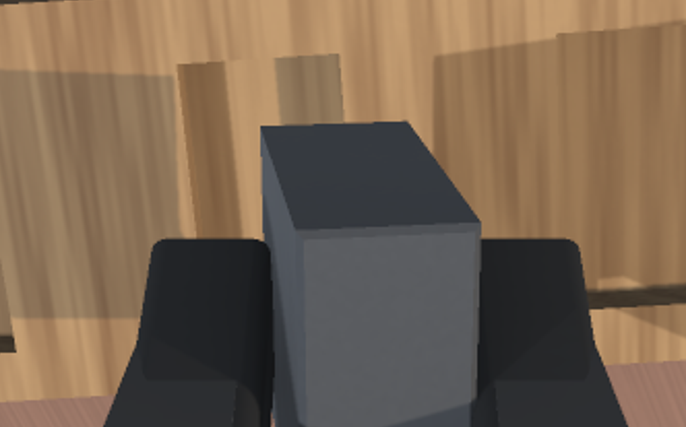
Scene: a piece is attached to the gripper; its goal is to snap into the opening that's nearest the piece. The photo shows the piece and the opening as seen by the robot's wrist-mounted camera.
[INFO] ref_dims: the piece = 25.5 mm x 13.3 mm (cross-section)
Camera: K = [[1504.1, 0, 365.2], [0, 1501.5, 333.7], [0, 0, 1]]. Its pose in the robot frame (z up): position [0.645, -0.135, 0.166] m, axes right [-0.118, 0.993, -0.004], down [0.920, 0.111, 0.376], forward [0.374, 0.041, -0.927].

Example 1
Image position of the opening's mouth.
(270, 196)
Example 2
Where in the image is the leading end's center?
(334, 256)
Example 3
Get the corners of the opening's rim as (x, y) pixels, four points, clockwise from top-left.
(176, 64), (339, 53), (359, 319), (207, 329)
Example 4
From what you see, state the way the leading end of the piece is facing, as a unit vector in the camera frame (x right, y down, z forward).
[-0.14, -0.36, 0.92]
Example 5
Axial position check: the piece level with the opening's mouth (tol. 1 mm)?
no
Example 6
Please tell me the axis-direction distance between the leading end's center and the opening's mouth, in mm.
16.5
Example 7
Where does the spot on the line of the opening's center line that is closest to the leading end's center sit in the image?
(259, 248)
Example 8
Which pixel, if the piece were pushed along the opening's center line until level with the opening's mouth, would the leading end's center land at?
(338, 204)
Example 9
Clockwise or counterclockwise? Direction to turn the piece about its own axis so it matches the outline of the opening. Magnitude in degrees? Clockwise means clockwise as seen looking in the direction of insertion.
3.9° counterclockwise
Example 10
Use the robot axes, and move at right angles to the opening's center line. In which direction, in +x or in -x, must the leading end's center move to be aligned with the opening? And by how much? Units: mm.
0.0 mm
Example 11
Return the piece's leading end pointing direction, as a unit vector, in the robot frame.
[0.03, -0.15, -0.99]
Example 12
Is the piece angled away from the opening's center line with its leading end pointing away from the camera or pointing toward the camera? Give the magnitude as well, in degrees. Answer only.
1.8° away
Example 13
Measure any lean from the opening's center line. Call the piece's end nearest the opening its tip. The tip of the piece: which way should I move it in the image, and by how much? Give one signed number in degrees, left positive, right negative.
-8.3°
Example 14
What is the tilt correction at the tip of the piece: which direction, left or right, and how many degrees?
Right, 8.3°
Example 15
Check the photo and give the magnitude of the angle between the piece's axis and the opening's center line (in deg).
8.5
